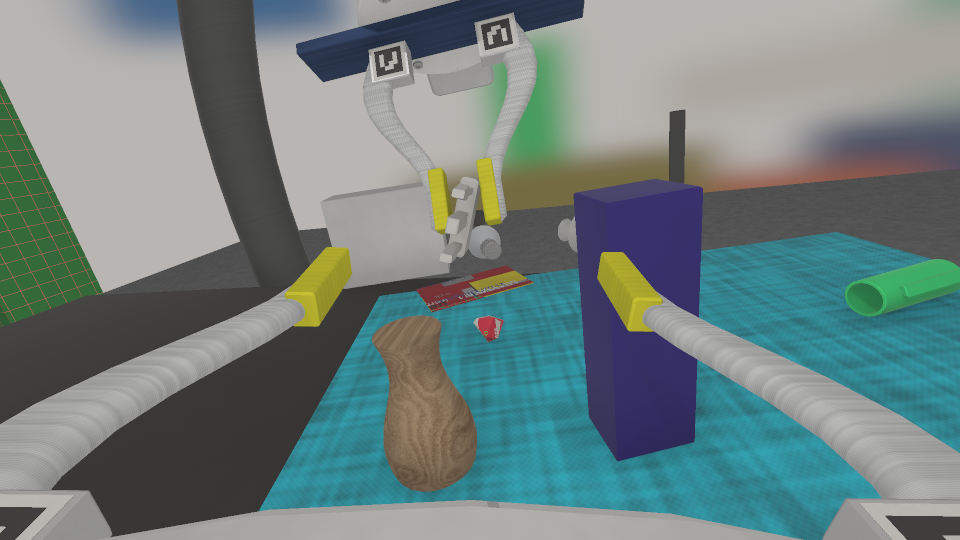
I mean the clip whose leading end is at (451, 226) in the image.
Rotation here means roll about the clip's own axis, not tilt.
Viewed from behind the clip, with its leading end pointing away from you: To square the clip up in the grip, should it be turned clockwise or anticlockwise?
Clockwise

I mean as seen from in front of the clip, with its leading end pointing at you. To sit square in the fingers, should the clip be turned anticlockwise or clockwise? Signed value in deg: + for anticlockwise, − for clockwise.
23

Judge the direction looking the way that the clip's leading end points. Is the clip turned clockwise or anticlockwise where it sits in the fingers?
Anticlockwise

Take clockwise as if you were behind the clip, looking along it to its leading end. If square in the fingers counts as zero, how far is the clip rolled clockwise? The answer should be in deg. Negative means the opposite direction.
-23
